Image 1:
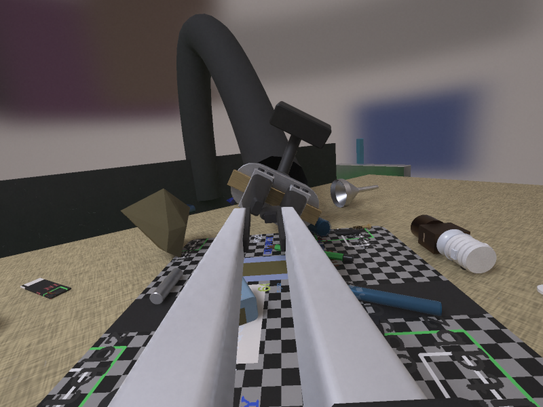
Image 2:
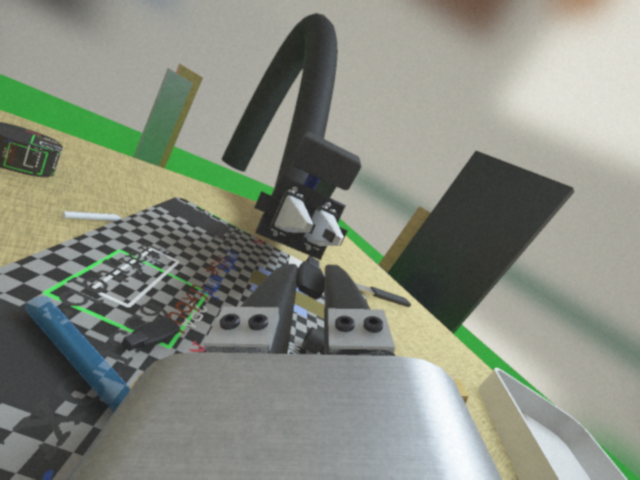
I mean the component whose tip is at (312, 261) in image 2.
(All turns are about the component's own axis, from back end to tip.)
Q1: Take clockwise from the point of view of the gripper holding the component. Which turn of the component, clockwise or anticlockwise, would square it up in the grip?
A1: anticlockwise

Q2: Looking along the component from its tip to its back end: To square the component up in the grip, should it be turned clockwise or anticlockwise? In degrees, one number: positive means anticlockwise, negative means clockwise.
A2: -30

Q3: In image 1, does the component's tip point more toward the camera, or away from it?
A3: toward

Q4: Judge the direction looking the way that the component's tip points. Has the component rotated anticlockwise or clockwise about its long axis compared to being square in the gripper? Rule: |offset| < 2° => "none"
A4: clockwise

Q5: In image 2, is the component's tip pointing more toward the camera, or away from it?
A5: away

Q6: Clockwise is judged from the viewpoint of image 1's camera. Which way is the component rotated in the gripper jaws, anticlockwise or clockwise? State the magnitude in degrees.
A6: anticlockwise, 30°
